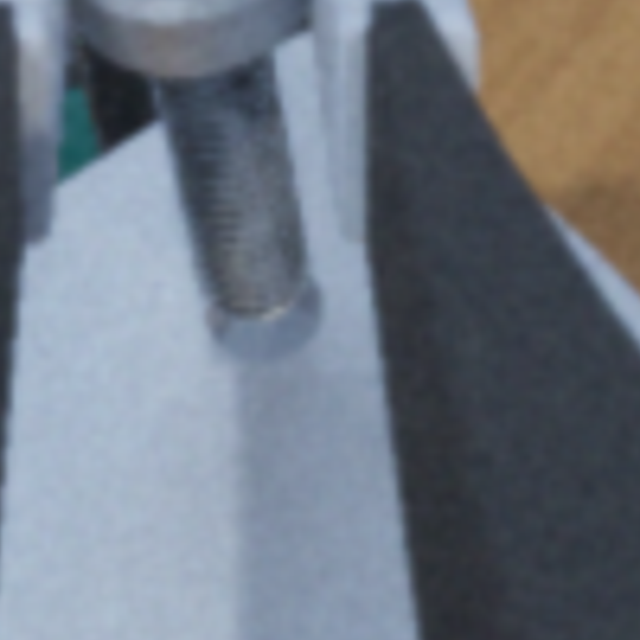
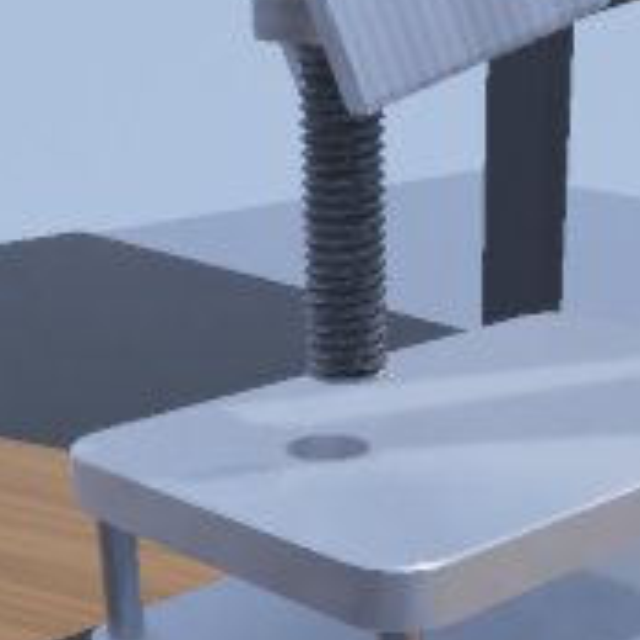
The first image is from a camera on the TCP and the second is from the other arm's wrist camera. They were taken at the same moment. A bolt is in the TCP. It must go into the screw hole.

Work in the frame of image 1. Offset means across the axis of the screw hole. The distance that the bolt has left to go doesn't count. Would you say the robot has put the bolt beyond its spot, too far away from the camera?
No
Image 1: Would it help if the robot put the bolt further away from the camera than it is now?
Yes
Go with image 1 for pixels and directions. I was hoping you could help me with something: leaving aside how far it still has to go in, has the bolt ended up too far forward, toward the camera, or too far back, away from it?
forward
